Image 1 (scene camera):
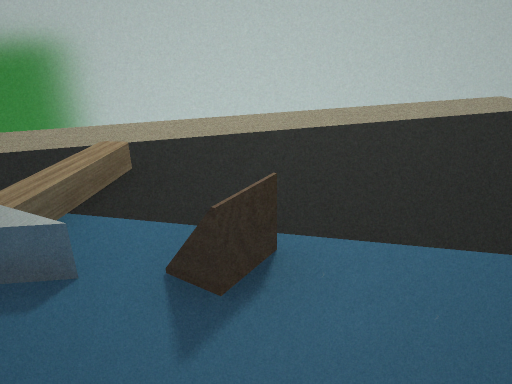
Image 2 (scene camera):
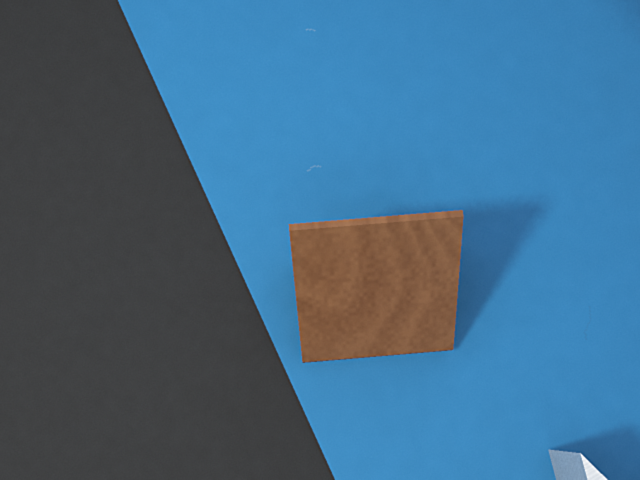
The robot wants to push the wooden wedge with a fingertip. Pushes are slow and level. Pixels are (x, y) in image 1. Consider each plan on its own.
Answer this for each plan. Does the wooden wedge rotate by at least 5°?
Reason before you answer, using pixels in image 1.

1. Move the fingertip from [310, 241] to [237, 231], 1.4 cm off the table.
Center of mass: [230, 237]
Looking along the push, its line passes 1.1 cm right of the center of mass.
Pushing on the right turns it counterclockwise.
Answer: Yes

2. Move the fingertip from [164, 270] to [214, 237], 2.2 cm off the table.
Center of mass: [230, 237]
The line of the push goes through the center of mass.
That leaves almost no lever to turn it.
Answer: No

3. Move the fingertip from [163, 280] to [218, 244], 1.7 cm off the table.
Center of mass: [230, 237]
The line of the push goes through the center of mass.
That leaves almost no lever to turn it.
Answer: No

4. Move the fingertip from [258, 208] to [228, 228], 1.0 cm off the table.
Center of mass: [230, 237]
Looking along the push, its line passes 1.5 cm right of the center of mass.
Pushing on the right turns it counterclockwise.
Answer: Yes

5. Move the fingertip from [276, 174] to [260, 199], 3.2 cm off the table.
Center of mass: [230, 237]
Looking along the push, its line passes 1.2 cm left of the center of mass.
Pushing on the left turns it clockwise.
Answer: Yes

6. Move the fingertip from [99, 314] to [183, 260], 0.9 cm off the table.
Center of mass: [230, 237]
Looking along the push, its line passes 1.3 cm left of the center of mass.
Pushing on the left turns it clockwise.
Answer: Yes
